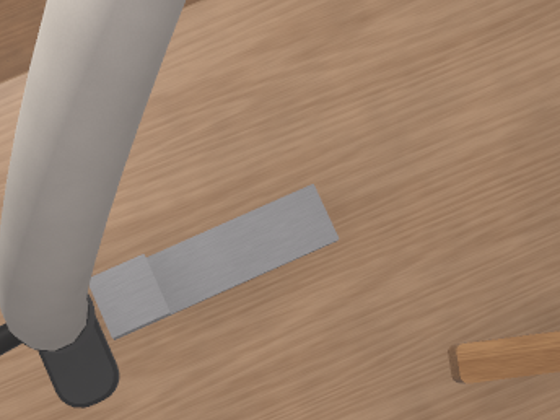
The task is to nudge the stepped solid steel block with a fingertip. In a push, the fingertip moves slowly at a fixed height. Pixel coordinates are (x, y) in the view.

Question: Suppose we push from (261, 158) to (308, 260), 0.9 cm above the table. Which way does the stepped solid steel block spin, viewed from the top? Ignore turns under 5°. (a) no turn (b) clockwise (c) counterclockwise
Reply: b
